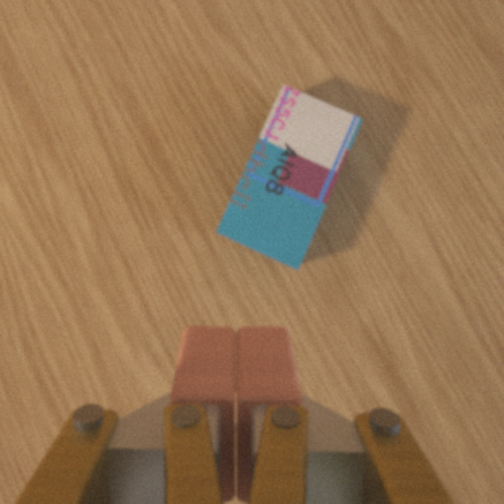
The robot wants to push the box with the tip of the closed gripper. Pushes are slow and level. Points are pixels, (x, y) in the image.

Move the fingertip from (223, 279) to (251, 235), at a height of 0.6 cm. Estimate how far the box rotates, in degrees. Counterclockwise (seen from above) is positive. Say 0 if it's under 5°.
0
